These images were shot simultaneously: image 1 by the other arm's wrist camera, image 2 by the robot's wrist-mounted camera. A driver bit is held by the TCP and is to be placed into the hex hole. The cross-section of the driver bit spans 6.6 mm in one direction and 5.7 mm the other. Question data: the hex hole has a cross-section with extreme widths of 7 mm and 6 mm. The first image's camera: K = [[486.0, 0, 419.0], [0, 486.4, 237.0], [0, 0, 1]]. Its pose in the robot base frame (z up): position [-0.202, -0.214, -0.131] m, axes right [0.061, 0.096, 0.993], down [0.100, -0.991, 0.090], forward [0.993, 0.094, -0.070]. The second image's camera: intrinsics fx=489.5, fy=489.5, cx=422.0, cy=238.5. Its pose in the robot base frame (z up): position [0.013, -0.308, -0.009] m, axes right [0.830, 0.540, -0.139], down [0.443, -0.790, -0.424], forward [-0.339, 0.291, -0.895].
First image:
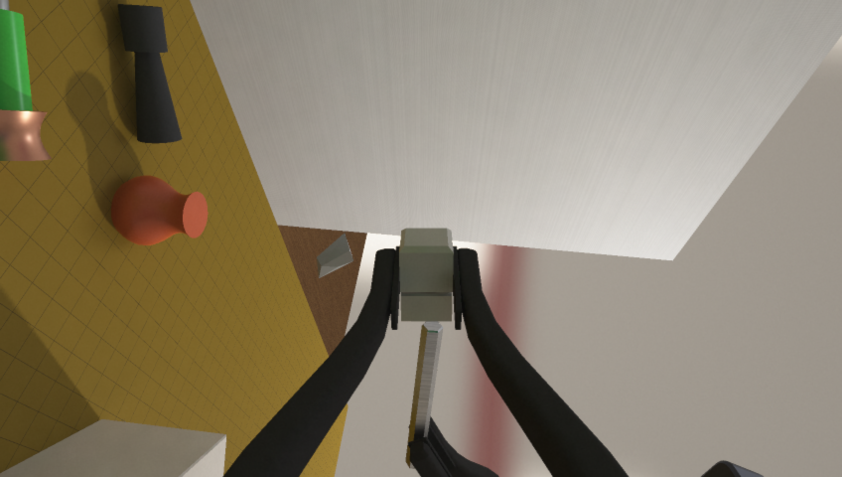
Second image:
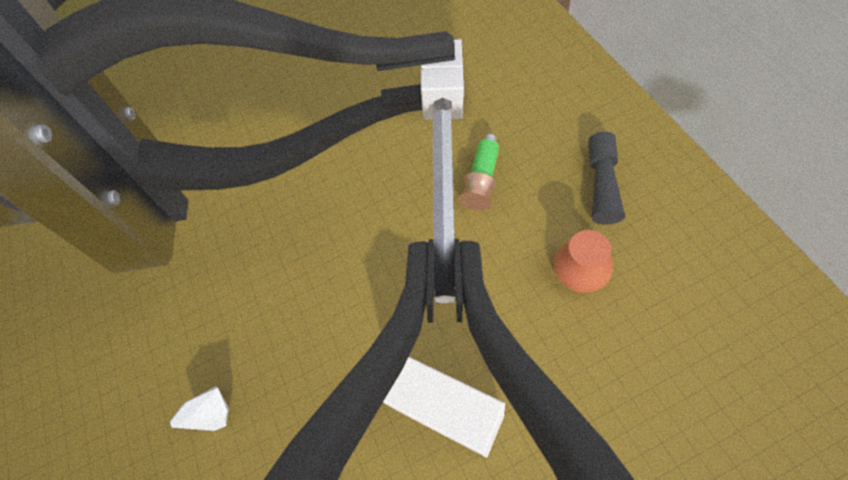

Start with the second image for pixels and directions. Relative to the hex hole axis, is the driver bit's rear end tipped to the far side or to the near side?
Far side
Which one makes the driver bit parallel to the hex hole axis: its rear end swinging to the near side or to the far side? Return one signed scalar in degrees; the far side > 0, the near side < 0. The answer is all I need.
-6
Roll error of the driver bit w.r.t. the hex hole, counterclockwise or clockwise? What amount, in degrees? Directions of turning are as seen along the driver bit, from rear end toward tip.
Clockwise, 1 deg
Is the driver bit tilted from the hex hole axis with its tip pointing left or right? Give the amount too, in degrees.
0 deg
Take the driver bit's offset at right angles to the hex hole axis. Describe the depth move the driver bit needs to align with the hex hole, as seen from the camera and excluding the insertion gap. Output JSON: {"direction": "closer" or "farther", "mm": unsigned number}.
{"direction": "farther", "mm": 2}
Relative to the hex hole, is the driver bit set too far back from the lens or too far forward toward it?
Too far forward toward the lens, 2 mm.
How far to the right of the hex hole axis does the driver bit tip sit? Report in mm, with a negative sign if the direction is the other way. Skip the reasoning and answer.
0
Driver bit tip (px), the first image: (432, 325)
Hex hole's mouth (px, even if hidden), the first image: (426, 308)
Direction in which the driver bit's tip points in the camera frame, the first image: [0.09, -0.88, -0.46]
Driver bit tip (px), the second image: (441, 114)
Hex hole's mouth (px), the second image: (442, 104)
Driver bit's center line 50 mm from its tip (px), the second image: (444, 259)
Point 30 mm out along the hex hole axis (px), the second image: (443, 178)
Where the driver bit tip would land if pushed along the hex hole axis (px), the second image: (441, 101)
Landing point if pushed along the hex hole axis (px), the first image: (432, 309)
